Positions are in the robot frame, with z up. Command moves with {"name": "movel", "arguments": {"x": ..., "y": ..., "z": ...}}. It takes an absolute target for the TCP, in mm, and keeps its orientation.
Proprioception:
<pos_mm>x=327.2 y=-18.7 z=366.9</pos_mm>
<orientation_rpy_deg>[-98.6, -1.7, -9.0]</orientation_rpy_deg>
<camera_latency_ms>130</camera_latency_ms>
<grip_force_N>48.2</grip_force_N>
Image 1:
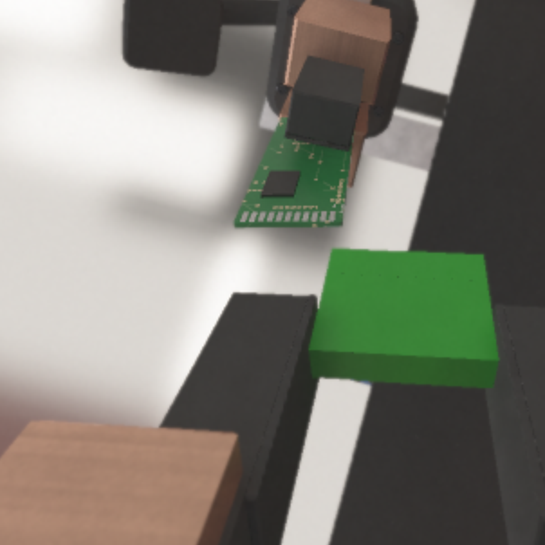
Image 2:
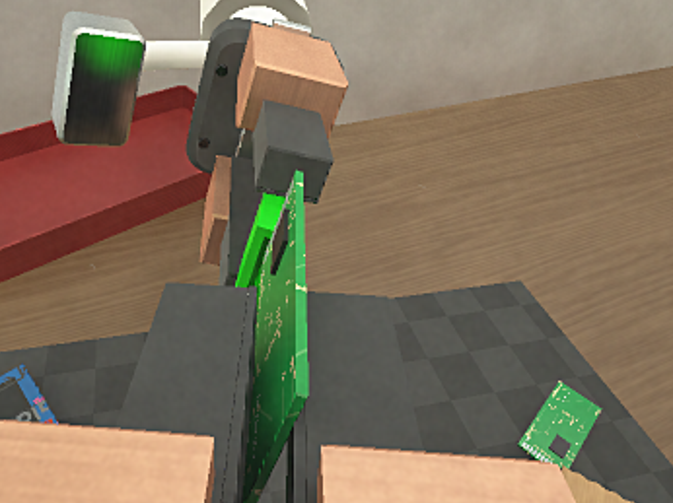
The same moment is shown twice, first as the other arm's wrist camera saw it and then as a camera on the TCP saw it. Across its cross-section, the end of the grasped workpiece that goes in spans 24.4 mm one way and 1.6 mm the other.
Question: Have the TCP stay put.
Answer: {"name": "movel", "arguments": {"x": 327.2, "y": -18.7, "z": 366.9}}
